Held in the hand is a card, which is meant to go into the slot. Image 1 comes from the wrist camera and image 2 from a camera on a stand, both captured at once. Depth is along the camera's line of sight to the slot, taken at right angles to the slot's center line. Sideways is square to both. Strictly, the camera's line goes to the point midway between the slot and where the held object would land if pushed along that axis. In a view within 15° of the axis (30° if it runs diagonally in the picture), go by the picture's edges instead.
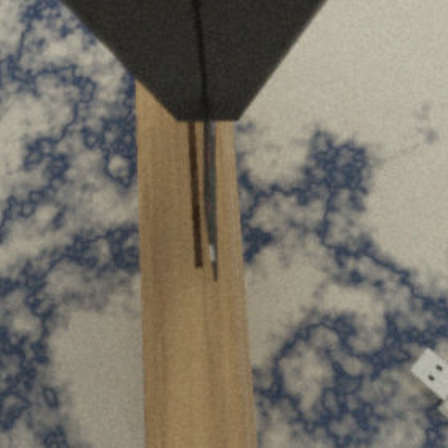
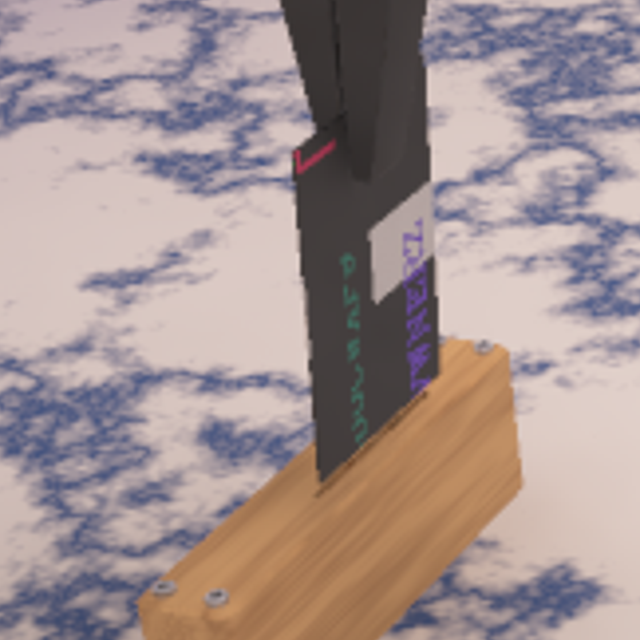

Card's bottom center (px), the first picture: (214, 178)
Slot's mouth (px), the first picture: (193, 169)
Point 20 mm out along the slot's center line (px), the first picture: (181, 145)
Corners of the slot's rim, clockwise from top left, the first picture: (185, 79), (192, 78), (203, 267), (194, 267)
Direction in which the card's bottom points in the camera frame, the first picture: [0.04, 0.37, 0.93]
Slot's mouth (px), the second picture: (373, 442)
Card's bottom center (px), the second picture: (381, 427)
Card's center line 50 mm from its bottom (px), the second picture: (369, 243)
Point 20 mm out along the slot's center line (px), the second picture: (363, 368)
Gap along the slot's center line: 8.2 mm
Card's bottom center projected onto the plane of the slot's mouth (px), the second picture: (385, 457)
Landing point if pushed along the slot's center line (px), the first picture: (218, 187)

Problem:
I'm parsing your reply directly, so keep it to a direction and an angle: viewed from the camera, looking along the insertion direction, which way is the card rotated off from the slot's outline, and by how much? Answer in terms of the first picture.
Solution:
clockwise 3°

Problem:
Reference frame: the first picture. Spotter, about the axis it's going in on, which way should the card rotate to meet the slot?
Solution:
Counterclockwise

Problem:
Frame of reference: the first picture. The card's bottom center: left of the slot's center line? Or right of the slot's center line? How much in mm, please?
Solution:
Right, 4.1 mm

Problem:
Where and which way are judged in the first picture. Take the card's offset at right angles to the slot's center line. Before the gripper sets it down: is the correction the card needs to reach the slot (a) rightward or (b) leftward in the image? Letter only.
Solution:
b

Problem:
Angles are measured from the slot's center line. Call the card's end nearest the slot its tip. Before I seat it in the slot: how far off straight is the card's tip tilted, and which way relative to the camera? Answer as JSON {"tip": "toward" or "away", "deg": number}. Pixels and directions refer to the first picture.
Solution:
{"tip": "away", "deg": 5}

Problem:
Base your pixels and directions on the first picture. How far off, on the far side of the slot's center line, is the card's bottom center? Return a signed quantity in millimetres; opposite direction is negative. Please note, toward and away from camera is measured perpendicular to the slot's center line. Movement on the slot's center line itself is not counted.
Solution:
-8.0

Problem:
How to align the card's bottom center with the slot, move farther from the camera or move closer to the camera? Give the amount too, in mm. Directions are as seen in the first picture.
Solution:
Farther, 8.0 mm

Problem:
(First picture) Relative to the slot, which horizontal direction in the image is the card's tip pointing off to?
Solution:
Left

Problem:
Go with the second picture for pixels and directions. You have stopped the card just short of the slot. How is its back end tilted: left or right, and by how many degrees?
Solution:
Right, 3°

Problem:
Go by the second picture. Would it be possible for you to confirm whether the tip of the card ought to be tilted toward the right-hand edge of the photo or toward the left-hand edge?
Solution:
It ought to be tilted toward the right-hand edge.

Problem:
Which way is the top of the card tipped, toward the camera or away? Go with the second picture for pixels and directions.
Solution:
toward

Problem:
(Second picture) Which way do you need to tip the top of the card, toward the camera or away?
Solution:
away
